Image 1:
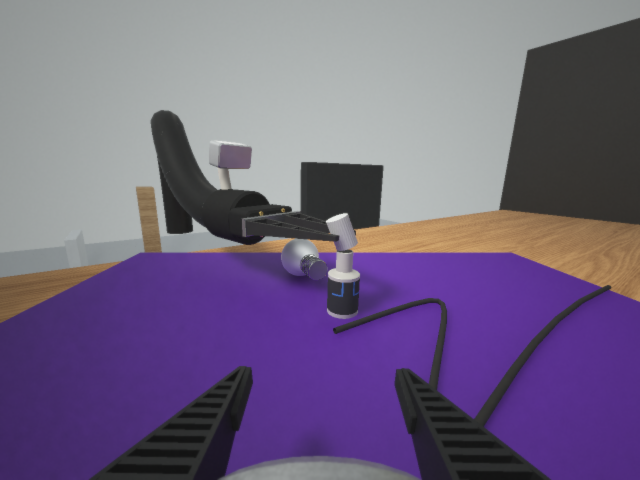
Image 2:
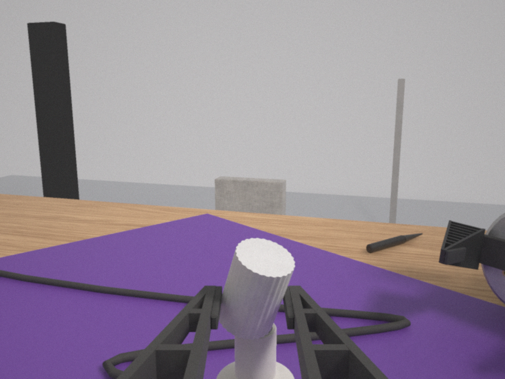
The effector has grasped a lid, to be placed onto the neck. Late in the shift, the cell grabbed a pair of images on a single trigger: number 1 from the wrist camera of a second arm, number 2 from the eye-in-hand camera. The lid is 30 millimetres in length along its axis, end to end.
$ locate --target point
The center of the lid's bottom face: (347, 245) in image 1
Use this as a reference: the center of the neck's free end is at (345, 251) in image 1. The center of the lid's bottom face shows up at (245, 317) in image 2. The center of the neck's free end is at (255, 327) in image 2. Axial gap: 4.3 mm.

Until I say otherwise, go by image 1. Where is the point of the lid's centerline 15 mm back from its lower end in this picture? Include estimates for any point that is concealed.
(342, 232)
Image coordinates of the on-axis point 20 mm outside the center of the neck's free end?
(345, 230)
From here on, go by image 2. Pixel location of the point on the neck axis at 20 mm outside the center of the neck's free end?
(255, 278)
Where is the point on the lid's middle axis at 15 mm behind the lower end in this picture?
(254, 288)
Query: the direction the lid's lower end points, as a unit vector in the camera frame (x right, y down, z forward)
[-0.25, 0.85, 0.46]
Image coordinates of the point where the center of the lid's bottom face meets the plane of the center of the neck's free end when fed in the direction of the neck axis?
(245, 327)
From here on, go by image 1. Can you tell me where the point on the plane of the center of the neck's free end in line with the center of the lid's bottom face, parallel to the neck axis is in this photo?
(347, 250)
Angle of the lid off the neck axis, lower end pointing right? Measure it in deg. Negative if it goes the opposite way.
+22
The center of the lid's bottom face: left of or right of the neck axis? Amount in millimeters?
1.9 mm right
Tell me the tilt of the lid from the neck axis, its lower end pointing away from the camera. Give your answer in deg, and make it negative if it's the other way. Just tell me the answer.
+4
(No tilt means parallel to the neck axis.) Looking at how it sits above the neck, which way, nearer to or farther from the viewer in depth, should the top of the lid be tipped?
Away from the viewer
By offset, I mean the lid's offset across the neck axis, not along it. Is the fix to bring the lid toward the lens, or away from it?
Toward the lens, 3.6 mm.
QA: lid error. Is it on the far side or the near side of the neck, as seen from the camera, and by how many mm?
Far side, 3.6 mm
